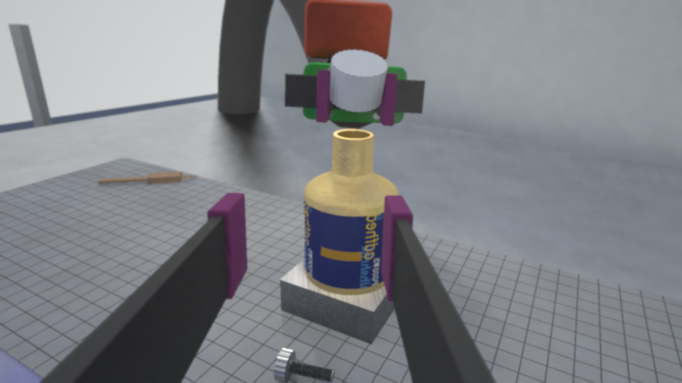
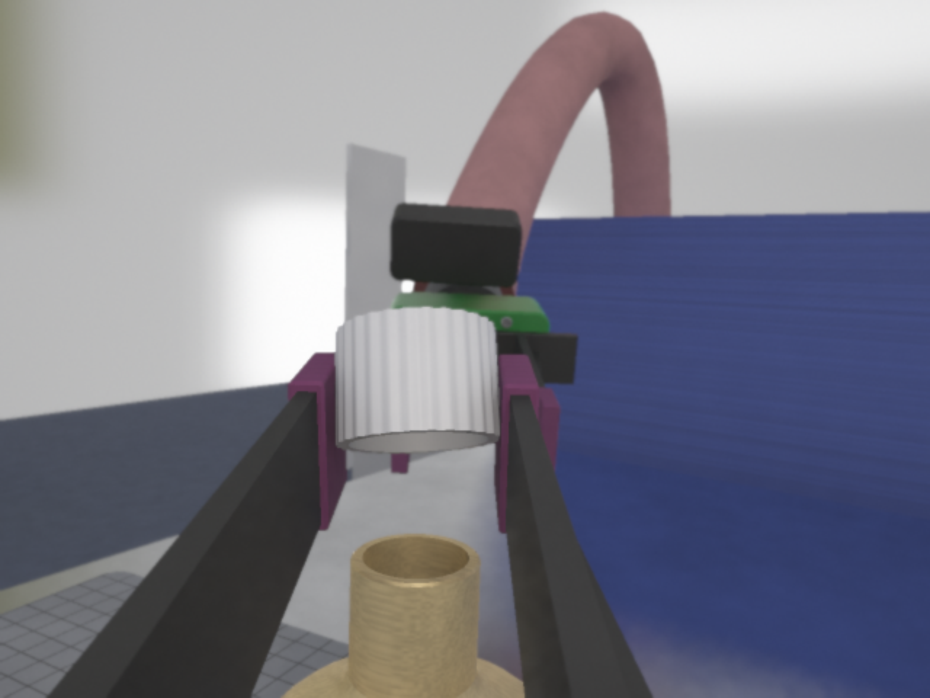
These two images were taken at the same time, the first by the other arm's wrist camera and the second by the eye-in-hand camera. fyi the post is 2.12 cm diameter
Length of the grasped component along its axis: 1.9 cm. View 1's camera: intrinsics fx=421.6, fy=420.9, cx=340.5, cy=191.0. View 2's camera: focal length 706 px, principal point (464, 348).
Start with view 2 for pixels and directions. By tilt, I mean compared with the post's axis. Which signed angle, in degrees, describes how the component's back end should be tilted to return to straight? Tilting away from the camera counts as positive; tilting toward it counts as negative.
-21°
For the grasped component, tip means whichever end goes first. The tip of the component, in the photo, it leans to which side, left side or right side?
right
